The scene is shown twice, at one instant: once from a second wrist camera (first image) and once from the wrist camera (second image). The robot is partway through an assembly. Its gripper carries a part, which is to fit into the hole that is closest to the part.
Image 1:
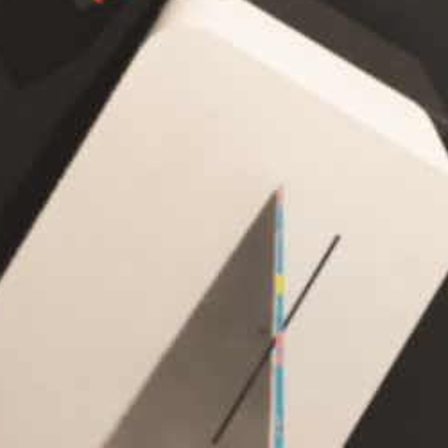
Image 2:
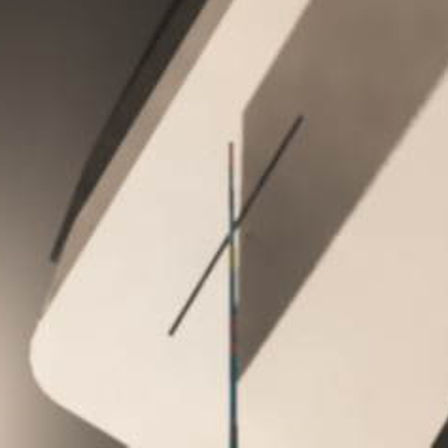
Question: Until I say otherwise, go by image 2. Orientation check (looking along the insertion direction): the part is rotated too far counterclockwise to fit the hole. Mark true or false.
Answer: True

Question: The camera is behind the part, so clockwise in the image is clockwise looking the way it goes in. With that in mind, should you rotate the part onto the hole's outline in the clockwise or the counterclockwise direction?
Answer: Rotate it in the clockwise direction.

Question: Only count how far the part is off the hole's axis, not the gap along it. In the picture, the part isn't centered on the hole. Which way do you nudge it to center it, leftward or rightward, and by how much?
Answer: Rightward, 1.0 mm

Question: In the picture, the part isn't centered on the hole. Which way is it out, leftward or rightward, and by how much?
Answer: Leftward, 1.0 mm

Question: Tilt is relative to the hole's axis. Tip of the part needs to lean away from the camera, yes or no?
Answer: Yes

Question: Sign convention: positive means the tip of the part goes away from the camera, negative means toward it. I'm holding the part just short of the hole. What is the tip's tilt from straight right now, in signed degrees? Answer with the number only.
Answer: -2

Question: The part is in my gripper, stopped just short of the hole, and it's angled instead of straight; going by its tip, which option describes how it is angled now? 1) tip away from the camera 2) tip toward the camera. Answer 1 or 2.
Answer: 2

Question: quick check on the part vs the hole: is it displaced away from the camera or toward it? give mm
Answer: away from the camera, 7.9 mm

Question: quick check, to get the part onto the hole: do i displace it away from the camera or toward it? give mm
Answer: toward the camera, 7.9 mm

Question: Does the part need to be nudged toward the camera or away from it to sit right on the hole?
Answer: Toward it
